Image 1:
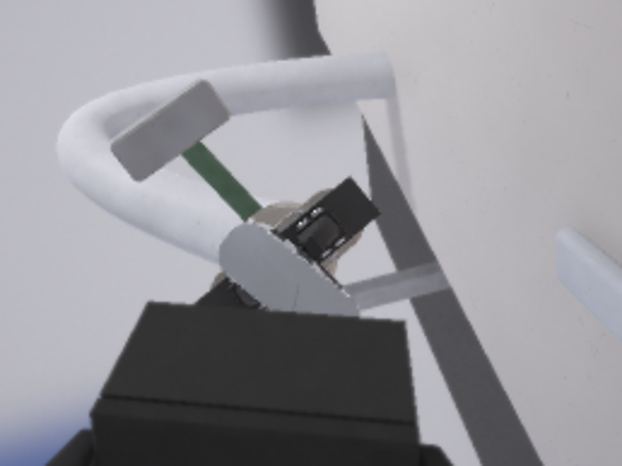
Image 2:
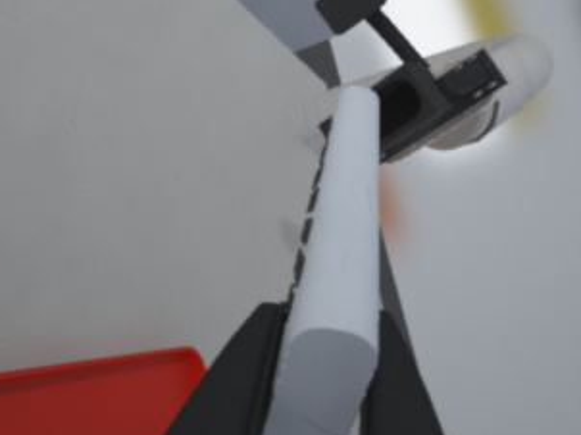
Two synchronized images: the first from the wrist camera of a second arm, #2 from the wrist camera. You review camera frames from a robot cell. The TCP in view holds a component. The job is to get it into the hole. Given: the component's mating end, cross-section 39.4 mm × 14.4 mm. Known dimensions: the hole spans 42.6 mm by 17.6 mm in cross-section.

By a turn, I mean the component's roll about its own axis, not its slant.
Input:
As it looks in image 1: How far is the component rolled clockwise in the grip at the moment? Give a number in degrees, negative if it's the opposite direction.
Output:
-12
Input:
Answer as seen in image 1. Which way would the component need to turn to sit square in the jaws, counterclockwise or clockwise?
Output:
Clockwise
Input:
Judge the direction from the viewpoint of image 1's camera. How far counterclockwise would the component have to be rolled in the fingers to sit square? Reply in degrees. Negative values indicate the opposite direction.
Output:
-12
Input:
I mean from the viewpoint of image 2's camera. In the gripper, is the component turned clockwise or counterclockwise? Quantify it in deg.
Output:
Clockwise, 12°
